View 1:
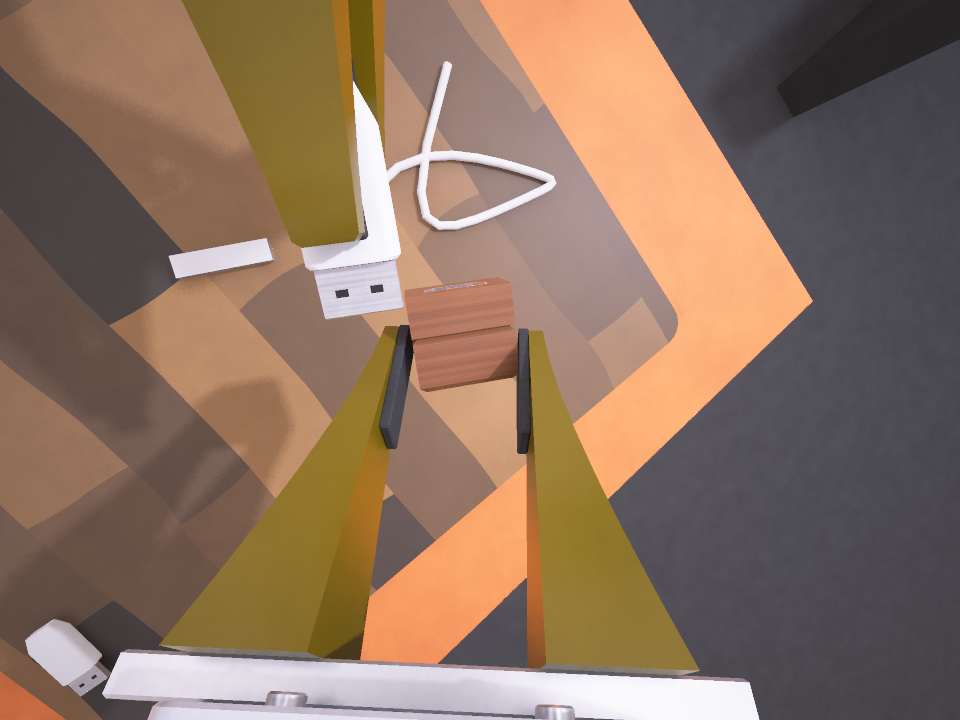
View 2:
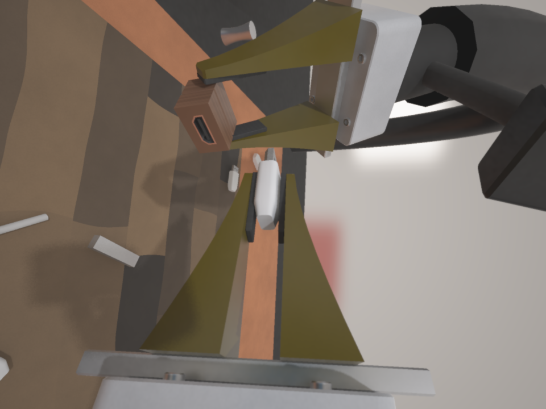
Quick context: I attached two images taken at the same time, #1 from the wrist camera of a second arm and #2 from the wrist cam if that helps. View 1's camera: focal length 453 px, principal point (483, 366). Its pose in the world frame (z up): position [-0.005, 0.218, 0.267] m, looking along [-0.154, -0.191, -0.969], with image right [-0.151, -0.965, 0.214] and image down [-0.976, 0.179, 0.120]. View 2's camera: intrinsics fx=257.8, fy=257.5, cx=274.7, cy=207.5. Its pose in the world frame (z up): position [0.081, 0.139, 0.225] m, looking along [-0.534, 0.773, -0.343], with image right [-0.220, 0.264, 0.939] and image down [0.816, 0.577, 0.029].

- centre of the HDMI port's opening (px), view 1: (454, 286)
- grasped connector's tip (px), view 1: (366, 312)
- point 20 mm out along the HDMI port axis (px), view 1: (443, 201)
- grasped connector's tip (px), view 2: (271, 158)
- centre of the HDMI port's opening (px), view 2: (203, 130)
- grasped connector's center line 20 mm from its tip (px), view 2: (268, 190)
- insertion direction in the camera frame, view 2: [0.08, -0.81, 0.58]
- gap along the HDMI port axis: 1 mm
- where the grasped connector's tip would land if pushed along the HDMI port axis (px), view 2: (271, 157)
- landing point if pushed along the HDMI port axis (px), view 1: (367, 316)
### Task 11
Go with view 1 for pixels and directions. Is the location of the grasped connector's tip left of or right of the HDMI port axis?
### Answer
left
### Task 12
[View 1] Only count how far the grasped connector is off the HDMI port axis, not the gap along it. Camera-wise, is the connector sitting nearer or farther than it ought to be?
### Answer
nearer
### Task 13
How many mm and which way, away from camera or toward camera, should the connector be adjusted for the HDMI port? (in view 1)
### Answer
27 mm away from the camera.
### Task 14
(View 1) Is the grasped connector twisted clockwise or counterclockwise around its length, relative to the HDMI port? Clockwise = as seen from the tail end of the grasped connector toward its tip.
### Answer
clockwise
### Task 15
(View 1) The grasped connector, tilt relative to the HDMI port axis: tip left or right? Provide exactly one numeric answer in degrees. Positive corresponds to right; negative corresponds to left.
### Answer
1
